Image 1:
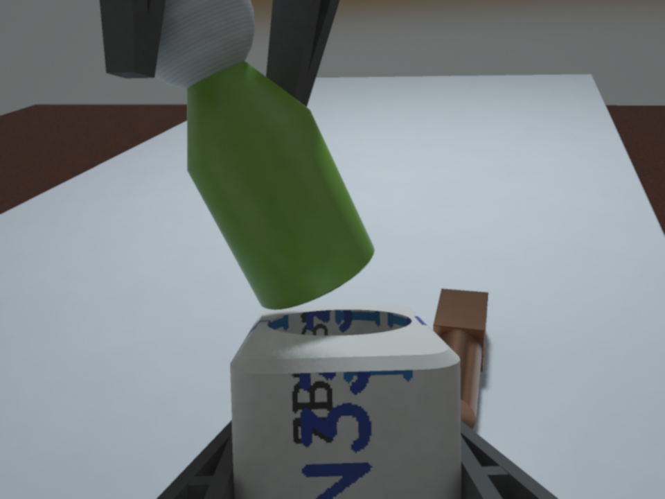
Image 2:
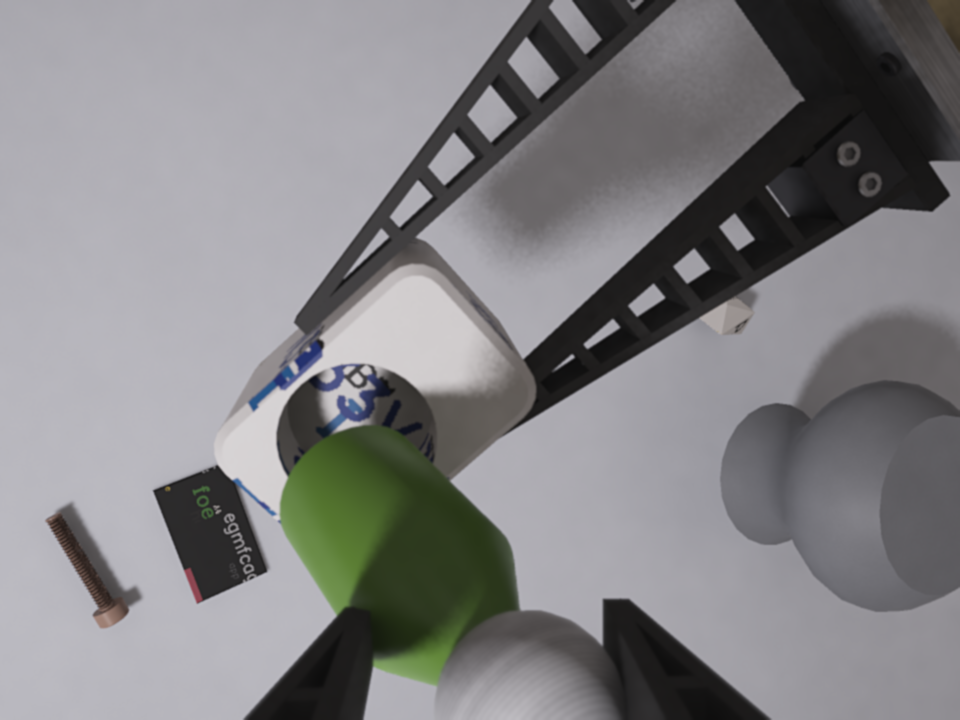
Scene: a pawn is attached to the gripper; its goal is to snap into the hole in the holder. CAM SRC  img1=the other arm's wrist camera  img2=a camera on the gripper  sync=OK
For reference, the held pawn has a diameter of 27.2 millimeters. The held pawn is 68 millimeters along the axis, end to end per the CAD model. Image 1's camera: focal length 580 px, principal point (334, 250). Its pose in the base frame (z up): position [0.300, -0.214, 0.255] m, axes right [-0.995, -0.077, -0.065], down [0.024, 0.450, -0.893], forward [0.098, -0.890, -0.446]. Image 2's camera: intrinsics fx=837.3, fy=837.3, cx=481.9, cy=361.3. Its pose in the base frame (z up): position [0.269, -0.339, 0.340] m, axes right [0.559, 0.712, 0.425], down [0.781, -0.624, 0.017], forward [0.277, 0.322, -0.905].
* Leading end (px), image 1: (317, 275)
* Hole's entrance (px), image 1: (339, 321)
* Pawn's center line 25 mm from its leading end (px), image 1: (264, 170)
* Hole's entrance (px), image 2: (357, 440)
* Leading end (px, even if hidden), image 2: (352, 492)
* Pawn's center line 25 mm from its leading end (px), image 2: (417, 571)
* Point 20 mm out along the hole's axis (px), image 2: (353, 482)
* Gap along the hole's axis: 9.0 mm
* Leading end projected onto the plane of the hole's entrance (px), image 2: (354, 473)
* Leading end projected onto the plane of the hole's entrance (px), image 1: (318, 317)
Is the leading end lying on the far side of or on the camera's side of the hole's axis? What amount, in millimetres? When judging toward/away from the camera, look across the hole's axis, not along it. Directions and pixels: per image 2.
6.6 mm to the far side
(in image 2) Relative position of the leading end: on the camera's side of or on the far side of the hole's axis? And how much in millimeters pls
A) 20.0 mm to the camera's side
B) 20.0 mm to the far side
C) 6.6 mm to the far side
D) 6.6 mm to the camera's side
C
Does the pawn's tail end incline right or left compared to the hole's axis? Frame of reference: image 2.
Right
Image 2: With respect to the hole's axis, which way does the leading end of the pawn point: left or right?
Left
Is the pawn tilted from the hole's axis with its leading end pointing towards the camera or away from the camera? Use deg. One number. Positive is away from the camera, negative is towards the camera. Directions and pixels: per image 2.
-7
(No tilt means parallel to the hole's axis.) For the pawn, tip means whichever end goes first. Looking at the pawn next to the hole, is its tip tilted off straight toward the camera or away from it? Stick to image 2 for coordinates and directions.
Its tip is tilted off toward the camera.
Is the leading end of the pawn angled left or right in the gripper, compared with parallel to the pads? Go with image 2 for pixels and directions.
Left
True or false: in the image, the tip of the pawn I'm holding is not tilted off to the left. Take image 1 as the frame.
True
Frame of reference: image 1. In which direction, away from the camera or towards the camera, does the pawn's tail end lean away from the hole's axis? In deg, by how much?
14 deg towards
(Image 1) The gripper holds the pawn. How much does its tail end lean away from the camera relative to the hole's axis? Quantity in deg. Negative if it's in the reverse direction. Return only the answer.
-14
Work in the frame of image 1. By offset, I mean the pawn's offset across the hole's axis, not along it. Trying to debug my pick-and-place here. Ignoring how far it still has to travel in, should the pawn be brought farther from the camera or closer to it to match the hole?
Closer
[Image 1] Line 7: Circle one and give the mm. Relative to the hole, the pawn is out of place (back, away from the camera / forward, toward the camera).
Back, away from the camera, 4.9 mm
